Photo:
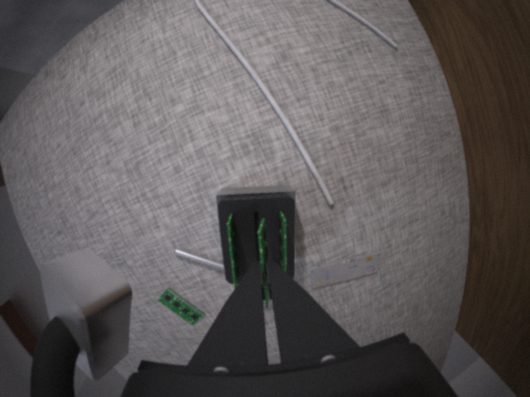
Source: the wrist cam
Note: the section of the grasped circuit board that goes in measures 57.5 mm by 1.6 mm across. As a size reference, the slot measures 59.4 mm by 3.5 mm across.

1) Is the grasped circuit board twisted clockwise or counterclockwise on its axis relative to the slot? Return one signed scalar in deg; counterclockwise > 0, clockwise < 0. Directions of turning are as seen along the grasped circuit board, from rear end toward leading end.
+3

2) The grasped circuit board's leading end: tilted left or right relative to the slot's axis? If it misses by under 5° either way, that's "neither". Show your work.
Leading end at (266, 254)
30 mm back along its center line: (263, 273)
If it were straight, that would be at (269, 274)
The difference has a component of 6.3 px left
At about 1.56 px/mm, that's 6.3 / 1.56 = 4.0 mm
Its rear end leans asin(4.0 / 30) = 8° that way, so its leading end points right
Final answer: right

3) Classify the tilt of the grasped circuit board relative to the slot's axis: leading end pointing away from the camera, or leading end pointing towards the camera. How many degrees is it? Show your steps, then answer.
If it were straight, the grasped circuit board would be seen about 27° from end-on
It's seen about 25° from end-on
Its rear end leans 27 - 25 = 2° towards the camera, so its leading end points away from the camera
Final answer: 2° away

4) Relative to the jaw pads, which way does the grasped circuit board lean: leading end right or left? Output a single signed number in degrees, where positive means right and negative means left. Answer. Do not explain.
+8

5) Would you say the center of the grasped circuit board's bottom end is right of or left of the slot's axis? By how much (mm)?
6.5 mm right

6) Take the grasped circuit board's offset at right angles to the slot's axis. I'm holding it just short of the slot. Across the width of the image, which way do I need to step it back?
To the left.

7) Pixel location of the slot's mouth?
(257, 245)

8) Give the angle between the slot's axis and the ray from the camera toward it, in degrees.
24

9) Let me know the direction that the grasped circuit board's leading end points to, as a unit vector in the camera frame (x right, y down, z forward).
[0.08, -0.19, 0.98]

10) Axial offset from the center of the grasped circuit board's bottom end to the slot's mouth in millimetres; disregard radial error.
18.4 mm

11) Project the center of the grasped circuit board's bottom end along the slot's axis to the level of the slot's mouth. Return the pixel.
(265, 244)

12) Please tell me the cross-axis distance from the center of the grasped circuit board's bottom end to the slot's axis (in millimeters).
6.5
